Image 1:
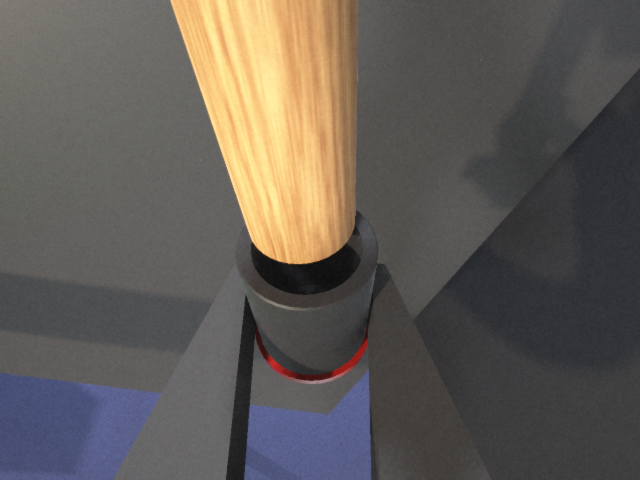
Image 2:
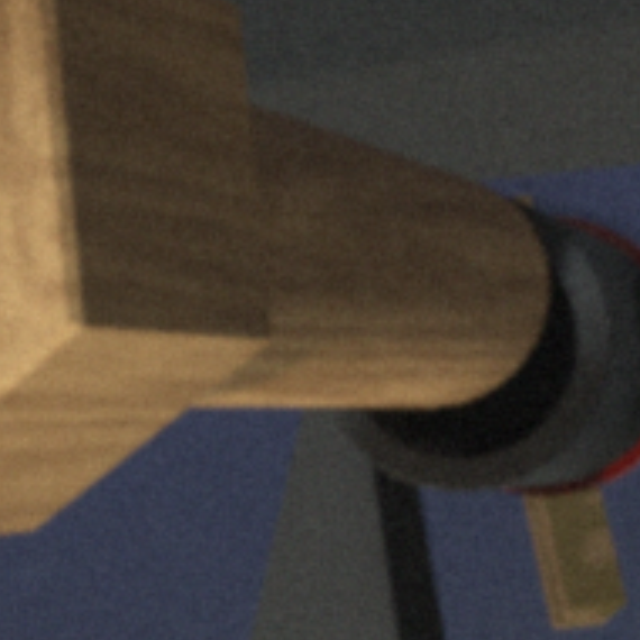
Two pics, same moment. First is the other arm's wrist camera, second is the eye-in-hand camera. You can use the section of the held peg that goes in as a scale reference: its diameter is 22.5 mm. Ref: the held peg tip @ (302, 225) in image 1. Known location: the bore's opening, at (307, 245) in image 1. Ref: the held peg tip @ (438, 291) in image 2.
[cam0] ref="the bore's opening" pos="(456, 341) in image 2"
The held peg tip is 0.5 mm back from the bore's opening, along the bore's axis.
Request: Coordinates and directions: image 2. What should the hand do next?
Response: Tilt the held peg's rear end 2° to the near side, pivoting on its tip. Move the held peg 4 mm toward the bottom of the picture and 3 mm to the near side. Then guide it straight in.
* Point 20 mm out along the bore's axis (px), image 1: (301, 175)
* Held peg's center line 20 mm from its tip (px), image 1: (291, 153)
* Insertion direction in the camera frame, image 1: [0.00, 0.59, 0.81]
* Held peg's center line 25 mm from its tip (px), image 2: (348, 276)
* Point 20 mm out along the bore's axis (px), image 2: (397, 331)
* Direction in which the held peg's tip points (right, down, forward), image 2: [0.52, 0.00, 0.85]
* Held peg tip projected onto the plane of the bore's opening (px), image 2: (440, 291)
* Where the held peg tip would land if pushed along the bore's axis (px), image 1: (302, 226)

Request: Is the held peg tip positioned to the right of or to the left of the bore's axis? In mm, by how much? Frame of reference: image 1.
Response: 1 mm left

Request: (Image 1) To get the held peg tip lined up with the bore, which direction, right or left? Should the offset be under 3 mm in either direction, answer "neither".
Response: neither
